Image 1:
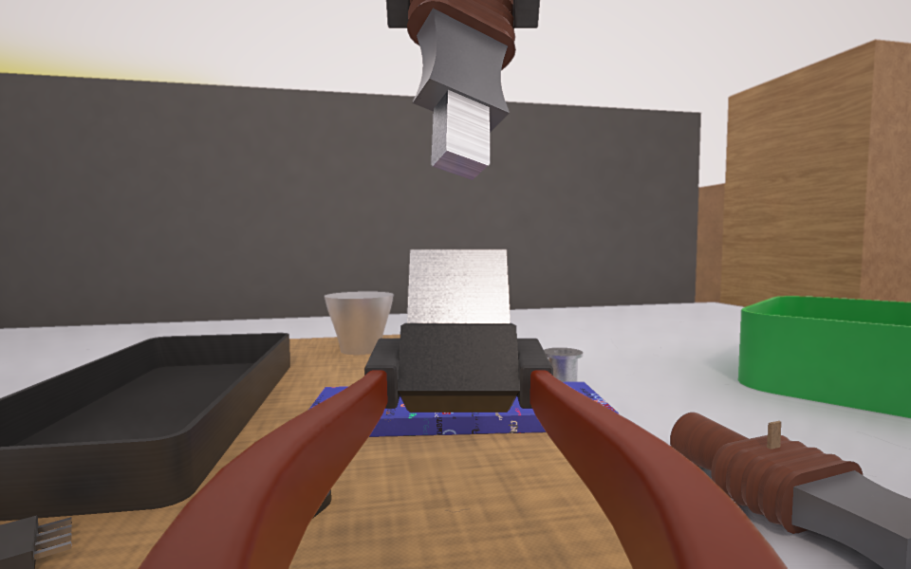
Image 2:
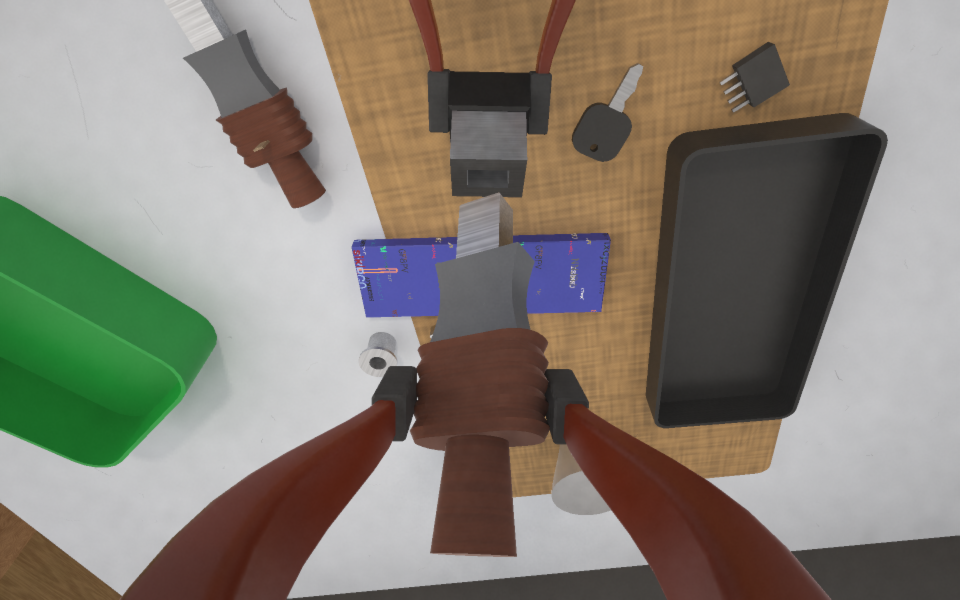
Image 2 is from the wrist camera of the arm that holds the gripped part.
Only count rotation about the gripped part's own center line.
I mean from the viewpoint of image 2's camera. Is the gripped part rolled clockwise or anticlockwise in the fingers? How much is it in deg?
29.5° anticlockwise

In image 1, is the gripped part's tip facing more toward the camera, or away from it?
toward
